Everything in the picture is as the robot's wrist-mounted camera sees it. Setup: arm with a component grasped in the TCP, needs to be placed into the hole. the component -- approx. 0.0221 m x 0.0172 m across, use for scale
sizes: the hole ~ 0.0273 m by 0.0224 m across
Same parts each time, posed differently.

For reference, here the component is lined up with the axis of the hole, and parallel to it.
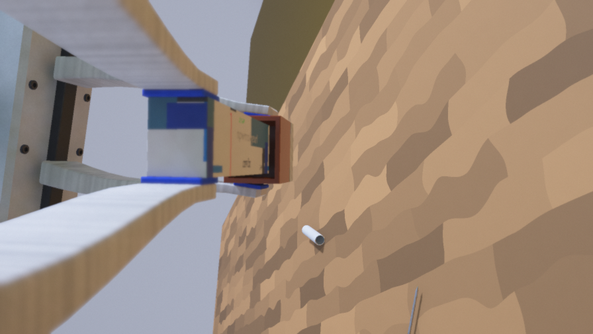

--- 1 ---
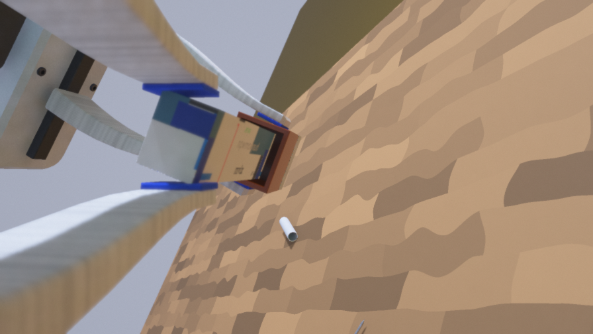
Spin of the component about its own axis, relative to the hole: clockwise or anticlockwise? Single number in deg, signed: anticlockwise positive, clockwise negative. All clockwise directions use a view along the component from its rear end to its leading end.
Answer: 0
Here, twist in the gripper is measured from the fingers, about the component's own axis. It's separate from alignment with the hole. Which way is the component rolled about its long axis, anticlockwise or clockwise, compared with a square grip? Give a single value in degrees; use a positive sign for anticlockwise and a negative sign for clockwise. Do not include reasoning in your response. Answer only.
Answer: -20
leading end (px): (250, 149)
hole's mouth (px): (252, 152)
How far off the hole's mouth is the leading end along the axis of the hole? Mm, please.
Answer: Unclear from nearly end-on: roughly 0 to 19 mm. A look from the side would help.

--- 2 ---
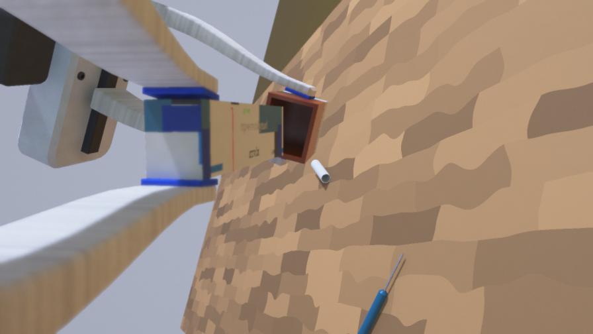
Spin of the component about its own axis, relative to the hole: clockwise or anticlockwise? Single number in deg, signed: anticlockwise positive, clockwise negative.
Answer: 14
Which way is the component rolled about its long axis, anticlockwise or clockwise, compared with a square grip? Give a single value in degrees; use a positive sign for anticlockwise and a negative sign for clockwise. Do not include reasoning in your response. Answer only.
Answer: -1
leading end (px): (265, 130)
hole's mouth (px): (286, 128)
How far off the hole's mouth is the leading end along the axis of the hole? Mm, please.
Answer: Unclear from nearly end-on: roughly 17 to 41 mm. A look from the side would help.

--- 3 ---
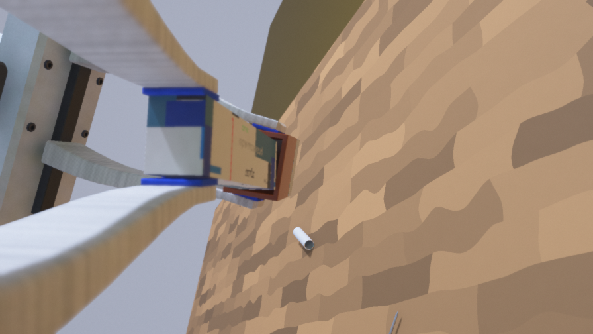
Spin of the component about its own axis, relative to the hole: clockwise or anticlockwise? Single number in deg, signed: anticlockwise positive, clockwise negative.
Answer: 8
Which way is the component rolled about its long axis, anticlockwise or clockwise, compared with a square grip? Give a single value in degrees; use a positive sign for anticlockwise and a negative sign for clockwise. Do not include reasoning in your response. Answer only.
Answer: 0
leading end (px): (258, 165)
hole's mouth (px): (255, 163)
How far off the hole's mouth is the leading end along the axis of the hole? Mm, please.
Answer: Unclear from nearly end-on: roughly 0 to 18 mm. A look from the side would help.
